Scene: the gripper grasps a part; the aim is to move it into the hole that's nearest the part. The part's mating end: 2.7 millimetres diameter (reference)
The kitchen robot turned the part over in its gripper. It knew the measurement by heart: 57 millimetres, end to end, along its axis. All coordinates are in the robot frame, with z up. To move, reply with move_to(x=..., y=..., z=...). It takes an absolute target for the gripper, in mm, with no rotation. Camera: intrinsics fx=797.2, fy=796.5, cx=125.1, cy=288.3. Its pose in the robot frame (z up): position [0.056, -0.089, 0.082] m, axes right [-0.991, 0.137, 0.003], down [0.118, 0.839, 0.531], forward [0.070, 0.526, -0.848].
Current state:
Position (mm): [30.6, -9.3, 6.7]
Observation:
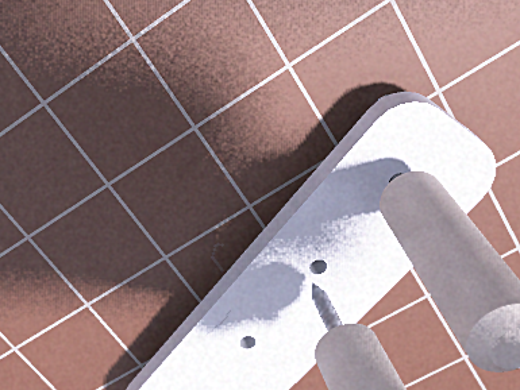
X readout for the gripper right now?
30.6
